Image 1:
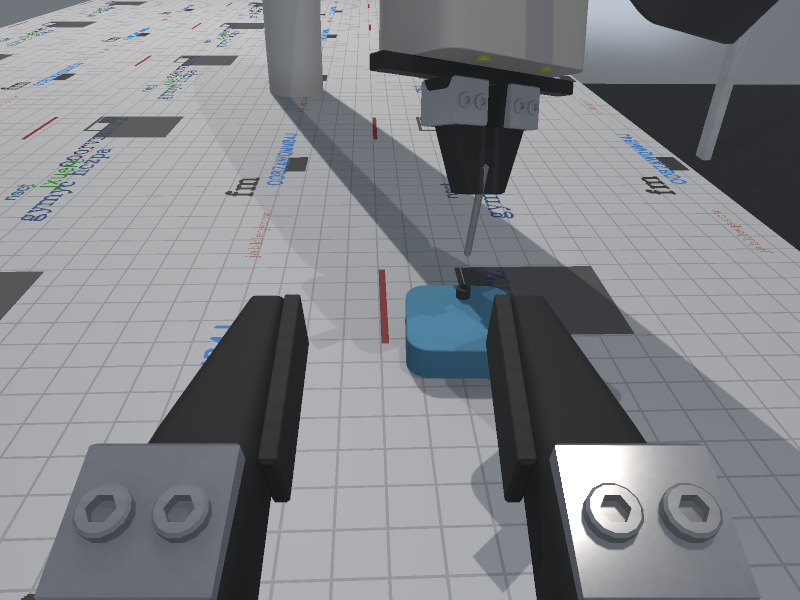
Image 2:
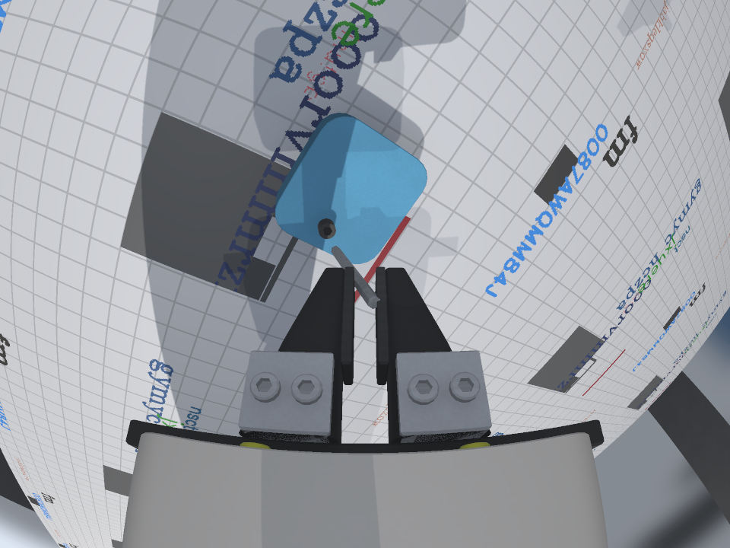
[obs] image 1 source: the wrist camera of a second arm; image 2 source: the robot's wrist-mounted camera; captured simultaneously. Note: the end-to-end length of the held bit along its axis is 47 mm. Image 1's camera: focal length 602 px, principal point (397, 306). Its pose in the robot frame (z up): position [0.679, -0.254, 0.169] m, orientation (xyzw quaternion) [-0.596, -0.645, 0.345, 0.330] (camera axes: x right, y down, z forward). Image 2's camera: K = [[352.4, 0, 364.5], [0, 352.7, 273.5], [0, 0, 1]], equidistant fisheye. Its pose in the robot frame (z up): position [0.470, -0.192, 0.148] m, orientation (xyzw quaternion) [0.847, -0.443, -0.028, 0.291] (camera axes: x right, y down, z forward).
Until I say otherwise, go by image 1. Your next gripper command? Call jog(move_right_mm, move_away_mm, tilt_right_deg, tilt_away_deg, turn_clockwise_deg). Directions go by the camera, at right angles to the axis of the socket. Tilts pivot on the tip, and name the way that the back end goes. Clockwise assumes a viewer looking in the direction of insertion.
jog(-0.3, 1.3, -5, 11, 22)
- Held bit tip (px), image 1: (467, 254)
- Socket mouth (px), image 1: (463, 287)
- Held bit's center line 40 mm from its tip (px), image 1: (482, 180)
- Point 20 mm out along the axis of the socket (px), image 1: (466, 250)
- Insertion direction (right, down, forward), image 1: [-0.01, 0.84, 0.54]
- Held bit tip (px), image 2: (335, 249)
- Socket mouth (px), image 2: (327, 231)
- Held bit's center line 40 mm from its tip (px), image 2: (366, 292)
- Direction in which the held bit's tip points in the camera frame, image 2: [-0.27, -0.33, 0.91]
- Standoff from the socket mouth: 19 mm
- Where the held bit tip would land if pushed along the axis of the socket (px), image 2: (328, 228)
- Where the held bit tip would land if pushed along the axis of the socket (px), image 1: (464, 288)
